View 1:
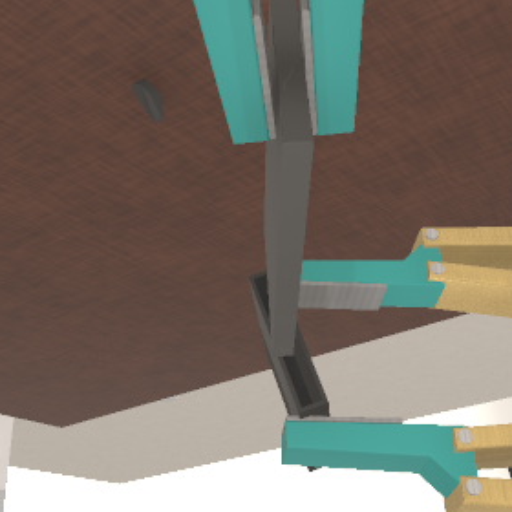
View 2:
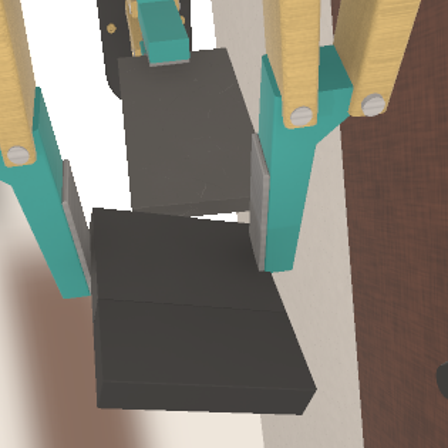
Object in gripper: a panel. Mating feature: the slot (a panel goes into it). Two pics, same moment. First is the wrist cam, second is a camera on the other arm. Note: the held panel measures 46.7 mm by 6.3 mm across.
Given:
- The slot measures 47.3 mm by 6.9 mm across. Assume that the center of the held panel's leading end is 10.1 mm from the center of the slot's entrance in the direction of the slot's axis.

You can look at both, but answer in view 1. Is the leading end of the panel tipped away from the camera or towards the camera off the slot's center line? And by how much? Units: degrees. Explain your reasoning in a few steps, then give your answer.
If it were straight, the panel would be seen about 28° from end-on
It's seen about 30° from end-on
Its back end leans 30 - 28 = 2° away from the camera, so its leading end points towards the camera
Final answer: towards, 2 degrees
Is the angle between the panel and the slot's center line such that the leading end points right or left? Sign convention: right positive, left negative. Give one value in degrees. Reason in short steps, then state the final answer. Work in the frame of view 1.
Leading end at (277, 288)
50 mm back along its center line: (282, 195)
If it were straight, that would be at (262, 202)
The difference has a component of 20.6 px right
At about 3.73 px/mm, that's 20.6 / 3.73 = 5.5 mm
Its back end leans asin(5.5 / 50) = 6° that way, so its leading end points left
Final answer: -6
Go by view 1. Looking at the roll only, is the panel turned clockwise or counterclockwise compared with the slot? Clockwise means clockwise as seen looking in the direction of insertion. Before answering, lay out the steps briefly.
Across its leading end, its midline runs from (267, 289) to (287, 288)
Matched to the slot, that would run from (268, 291) to (286, 286)
So it's rolled about 15° clockwise
Final answer: clockwise
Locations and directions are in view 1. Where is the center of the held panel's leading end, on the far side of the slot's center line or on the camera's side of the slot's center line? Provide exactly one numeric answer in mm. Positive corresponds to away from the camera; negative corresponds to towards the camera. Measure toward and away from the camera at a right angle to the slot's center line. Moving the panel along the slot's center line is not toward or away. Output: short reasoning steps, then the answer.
View 1: leading end at (277, 288), slot at (286, 336)
View 2: leading end at (203, 208), slot at (170, 228)
Let g be the gap along the axis, d the offset away from view 1's camera, and s the offset to the right in view 1
s ≈ -0.2 mm
In view 1 it looks 15.2 mm out along the axis: 0.41 g + 0.91 d = 15.2
In view 2 it looks 3.8 mm out along the axis: 0.59 g - 0.17 d + 0.79 s = 3.8
Solving: g = 10.2 mm, d = 12.1 mm
Final answer: 12.1
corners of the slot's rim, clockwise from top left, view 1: (253, 278), (272, 272), (322, 399), (301, 407)
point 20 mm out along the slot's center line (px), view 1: (281, 308)
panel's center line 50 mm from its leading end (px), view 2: (185, 122)
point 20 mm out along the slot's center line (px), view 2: (163, 193)
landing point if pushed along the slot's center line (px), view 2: (209, 226)
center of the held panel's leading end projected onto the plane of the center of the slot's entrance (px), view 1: (280, 302)
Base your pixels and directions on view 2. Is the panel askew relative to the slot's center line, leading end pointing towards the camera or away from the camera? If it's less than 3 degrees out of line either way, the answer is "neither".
away
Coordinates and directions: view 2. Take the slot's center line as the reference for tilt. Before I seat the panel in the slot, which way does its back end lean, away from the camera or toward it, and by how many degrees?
Toward the camera, by 6 degrees.
